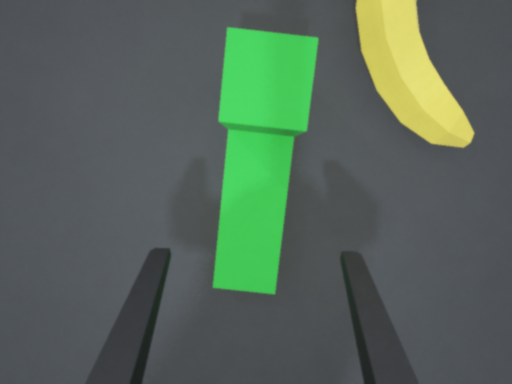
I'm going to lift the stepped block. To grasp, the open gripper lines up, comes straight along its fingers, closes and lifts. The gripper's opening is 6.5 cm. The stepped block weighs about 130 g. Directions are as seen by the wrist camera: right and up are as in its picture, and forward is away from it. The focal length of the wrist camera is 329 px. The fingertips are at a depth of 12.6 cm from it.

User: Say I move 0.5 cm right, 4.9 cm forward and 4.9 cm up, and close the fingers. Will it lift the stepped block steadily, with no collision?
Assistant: No.

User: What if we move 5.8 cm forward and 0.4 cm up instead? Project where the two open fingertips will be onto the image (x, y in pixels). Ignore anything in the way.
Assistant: (197, 226) and (314, 228)

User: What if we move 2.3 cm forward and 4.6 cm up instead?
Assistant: (183, 140) and (327, 142)

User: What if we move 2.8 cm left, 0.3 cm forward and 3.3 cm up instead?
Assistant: (101, 164) and (267, 167)

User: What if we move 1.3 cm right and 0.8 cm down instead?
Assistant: (204, 272) and (374, 275)
